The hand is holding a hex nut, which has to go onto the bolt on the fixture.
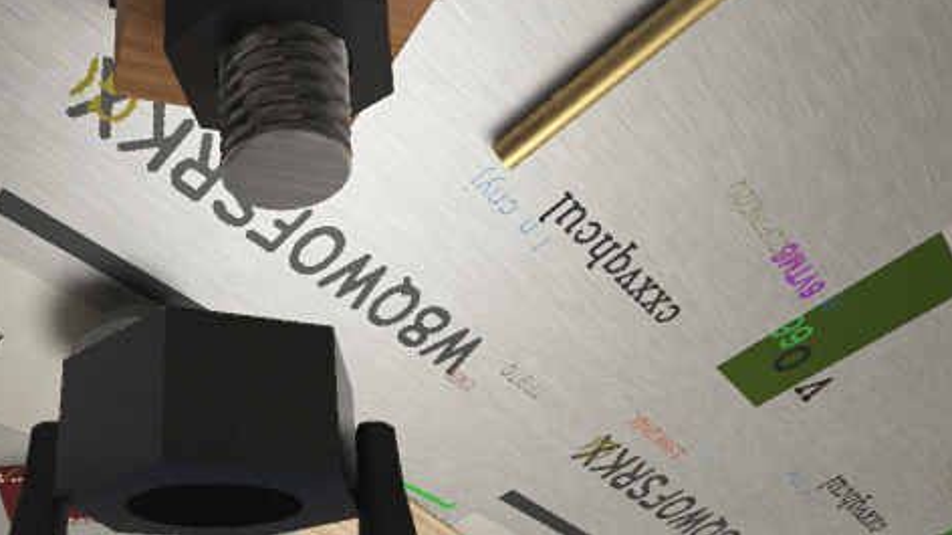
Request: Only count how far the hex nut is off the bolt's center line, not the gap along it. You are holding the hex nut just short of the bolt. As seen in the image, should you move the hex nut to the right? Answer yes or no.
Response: Yes

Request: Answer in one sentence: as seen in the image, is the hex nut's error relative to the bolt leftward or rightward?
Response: Its error is leftward.

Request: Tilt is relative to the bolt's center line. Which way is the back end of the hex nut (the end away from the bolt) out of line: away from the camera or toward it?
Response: Toward it

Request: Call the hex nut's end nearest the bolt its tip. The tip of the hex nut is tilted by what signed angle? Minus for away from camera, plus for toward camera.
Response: -4°

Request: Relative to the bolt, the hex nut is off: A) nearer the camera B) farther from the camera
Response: A

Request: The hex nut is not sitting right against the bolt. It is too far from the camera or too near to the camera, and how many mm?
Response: Too near to the camera, by 11.5 mm.
